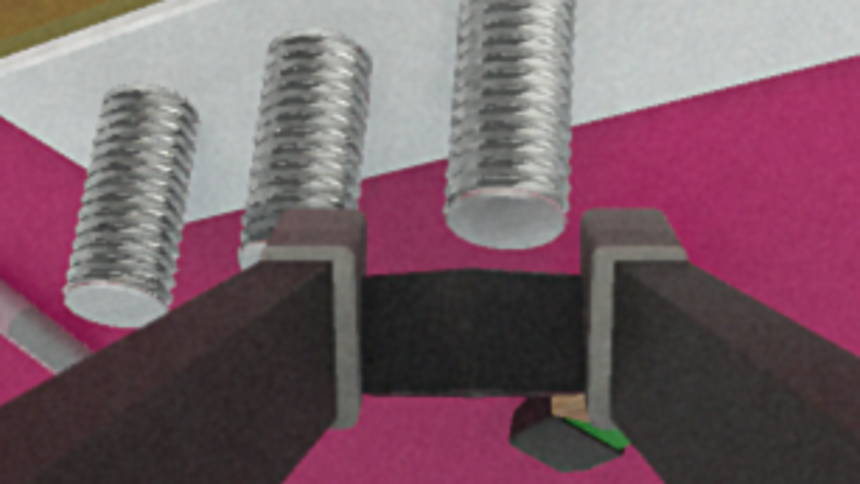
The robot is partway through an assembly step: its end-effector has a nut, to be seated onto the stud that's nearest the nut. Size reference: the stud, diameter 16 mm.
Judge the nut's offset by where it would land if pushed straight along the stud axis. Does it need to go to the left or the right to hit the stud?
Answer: right

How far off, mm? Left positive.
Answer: 3.5 mm

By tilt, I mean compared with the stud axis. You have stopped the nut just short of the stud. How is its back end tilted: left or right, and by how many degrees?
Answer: Right, 3.6°

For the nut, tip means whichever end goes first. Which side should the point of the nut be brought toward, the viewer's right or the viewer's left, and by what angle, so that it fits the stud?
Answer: The viewer's right, 3.6°

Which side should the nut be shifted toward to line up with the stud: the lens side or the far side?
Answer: the far side

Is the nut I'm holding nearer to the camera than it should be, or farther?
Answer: It's nearer than it should be.

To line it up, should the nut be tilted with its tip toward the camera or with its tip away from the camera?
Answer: Tilt it 18.4° with its tip away from the camera.
